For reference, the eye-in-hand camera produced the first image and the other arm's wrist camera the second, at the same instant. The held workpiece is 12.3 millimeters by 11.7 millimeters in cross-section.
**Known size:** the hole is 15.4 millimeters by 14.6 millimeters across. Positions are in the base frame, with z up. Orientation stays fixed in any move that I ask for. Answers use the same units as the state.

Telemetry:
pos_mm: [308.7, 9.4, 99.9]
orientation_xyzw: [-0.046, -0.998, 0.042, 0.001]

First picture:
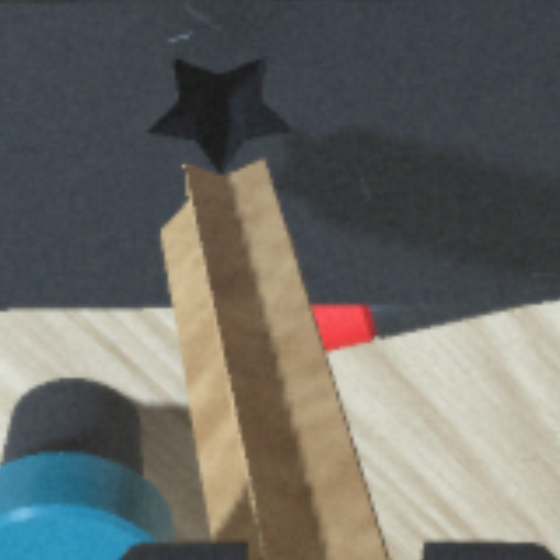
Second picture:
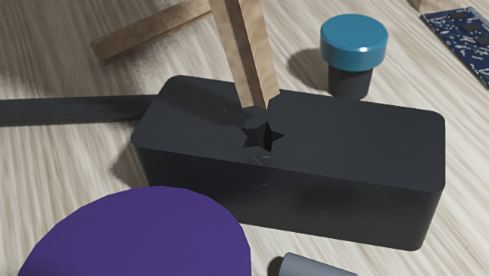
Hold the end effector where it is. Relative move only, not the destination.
[0.0, 0.0, 0.0]
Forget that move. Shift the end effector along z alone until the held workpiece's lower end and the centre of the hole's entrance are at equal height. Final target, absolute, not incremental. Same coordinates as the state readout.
[308.7, 9.4, 85.4]
